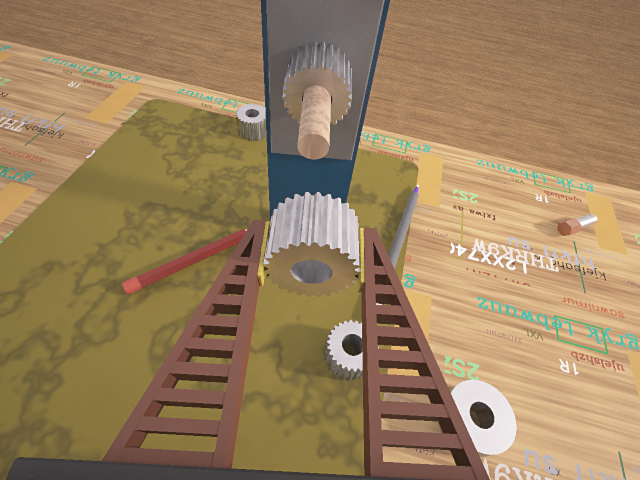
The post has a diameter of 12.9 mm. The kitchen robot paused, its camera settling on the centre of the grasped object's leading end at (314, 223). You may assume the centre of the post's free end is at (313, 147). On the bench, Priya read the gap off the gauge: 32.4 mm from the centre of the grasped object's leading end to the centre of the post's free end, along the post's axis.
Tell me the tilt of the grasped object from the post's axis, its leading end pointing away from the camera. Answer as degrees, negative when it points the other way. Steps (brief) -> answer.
If it were straight, the grasped object would be seen about 51° from end-on
It's seen about 48° from end-on
Its rear end leans 51 - 48 = 3° closer to the camera, so its leading end points farther from the camera
Answer: 3
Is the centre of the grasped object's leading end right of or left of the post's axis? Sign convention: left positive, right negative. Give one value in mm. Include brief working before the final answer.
Leading end at (314, 223), post at (313, 147)
Gap along the axis ≈ 32.4 mm
Pushed straight on, it lands at (318, 164)
Its miss has a component of 6.6 px right
Scale that way ≈ 2.42 px/mm
Offset = 6.6 / 2.42 = 2.7 mm
Answer: -2.7
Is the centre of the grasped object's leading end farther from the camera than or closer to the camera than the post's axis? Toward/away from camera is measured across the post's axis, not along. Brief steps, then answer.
Leading end at (314, 223), post at (313, 147)
Gap along the axis ≈ 32.4 mm
Pushed straight on, it lands at (318, 164)
Its miss has a component of 17.0 px farther from the camera
Scale that way ≈ 1.89 px/mm
Offset = 17.0 / 1.89 = 9.0 mm
Answer: Farther
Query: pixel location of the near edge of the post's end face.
(314, 133)
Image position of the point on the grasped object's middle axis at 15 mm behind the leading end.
(312, 256)
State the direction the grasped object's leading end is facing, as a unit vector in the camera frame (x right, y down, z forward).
[0.04, -0.77, 0.63]
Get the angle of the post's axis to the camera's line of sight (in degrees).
39
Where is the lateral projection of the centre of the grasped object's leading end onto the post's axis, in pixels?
(308, 207)
